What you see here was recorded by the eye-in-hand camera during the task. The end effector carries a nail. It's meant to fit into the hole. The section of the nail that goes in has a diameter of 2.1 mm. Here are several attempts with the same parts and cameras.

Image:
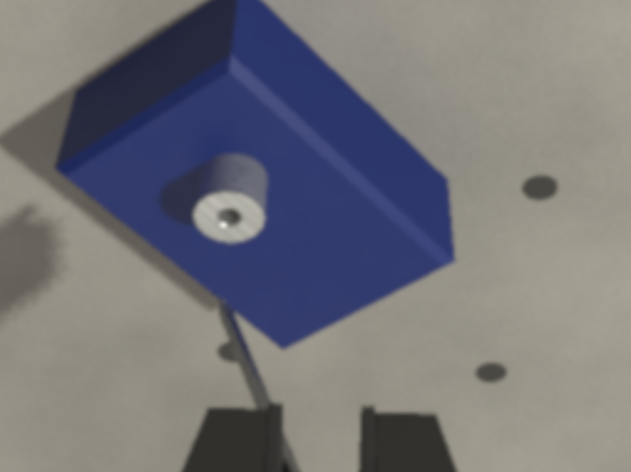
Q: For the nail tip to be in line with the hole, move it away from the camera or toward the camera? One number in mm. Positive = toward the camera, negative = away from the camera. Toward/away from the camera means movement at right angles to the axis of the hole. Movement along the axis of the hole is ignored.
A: -2.5

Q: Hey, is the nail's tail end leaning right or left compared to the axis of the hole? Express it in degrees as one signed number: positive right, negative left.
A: 18

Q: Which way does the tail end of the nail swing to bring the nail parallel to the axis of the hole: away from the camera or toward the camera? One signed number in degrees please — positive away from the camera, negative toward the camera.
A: 14

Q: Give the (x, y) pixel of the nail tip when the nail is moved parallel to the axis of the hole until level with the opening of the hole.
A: (229,206)

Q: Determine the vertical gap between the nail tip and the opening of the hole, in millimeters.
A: 17.8 mm

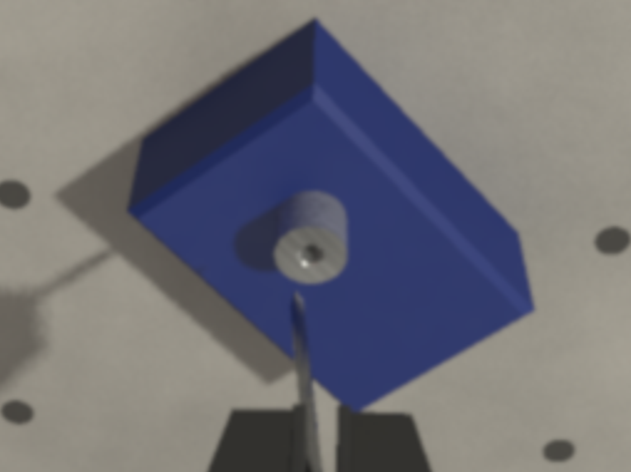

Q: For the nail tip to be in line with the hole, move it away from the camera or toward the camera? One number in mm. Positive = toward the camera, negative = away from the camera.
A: -1.5

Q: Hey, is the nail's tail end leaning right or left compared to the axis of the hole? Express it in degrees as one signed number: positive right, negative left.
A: 5

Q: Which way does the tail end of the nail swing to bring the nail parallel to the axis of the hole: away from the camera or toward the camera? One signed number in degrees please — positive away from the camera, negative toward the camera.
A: 5

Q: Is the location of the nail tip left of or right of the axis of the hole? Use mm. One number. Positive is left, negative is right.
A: 2.1

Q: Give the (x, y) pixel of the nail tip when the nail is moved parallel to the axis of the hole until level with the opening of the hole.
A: (296,247)

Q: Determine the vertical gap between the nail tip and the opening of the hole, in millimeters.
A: 9.6 mm

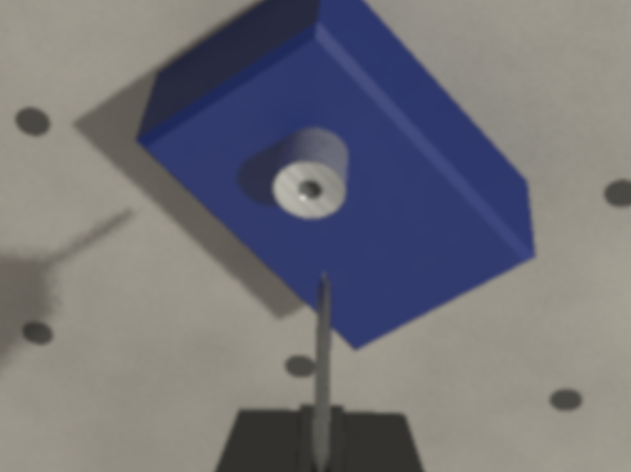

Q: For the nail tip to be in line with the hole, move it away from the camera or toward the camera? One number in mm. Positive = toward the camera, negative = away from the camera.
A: 0.9

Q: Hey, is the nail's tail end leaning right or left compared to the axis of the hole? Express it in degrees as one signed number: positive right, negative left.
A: 3

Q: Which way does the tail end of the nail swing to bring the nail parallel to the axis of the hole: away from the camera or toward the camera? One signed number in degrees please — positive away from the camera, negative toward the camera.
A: 1

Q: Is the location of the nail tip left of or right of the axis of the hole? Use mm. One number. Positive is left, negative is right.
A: -3.6

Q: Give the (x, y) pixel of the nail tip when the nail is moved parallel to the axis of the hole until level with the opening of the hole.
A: (332,197)

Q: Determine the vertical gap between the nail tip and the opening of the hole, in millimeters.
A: 16.2 mm

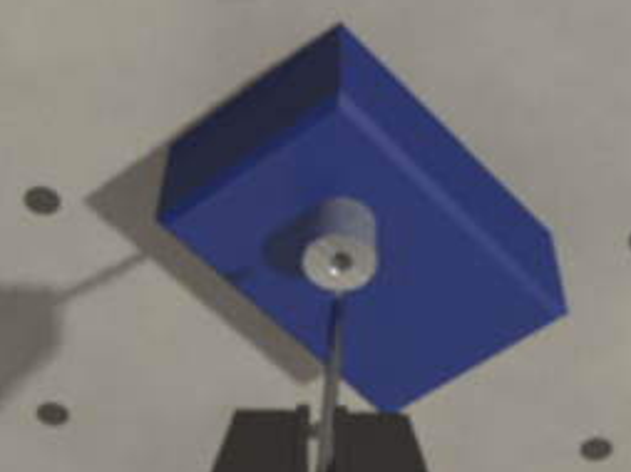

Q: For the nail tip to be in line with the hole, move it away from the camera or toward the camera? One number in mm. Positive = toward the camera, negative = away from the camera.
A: -2.2

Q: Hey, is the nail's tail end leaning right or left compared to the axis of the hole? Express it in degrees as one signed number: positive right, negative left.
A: -3

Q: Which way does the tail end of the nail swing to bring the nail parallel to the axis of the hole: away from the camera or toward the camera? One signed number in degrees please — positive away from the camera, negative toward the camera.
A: 5

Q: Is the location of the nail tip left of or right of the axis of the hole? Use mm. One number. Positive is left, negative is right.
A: 0.0

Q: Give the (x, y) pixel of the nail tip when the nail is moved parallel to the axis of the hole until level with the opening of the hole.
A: (339,251)

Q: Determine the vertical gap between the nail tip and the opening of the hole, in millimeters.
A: 7.9 mm

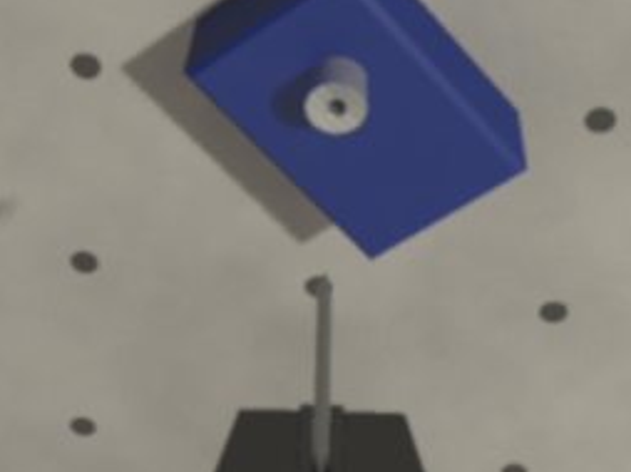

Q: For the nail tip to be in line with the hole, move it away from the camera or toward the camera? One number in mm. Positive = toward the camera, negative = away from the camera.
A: -6.9

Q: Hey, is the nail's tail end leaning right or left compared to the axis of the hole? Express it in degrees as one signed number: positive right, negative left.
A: 2

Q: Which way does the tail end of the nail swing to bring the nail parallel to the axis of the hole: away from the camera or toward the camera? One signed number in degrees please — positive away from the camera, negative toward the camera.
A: 0

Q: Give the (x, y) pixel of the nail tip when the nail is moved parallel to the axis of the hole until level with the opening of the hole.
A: (336,76)

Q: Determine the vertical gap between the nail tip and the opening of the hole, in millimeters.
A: 49.9 mm

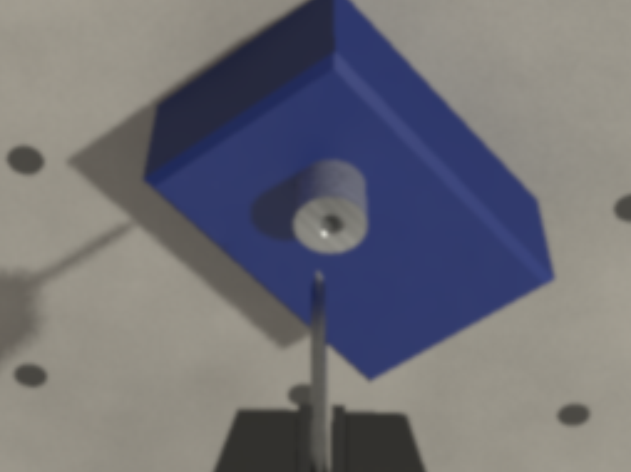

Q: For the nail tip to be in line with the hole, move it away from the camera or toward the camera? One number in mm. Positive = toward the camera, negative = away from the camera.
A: 0.5

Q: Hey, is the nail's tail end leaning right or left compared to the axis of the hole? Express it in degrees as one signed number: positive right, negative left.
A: 0

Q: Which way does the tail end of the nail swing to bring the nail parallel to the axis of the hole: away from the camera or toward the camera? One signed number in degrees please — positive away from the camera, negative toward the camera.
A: 1

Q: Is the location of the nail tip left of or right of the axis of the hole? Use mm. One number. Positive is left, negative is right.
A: 1.8

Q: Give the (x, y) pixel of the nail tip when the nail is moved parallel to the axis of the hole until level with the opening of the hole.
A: (318,227)

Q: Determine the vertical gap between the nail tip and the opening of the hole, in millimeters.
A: 9.1 mm
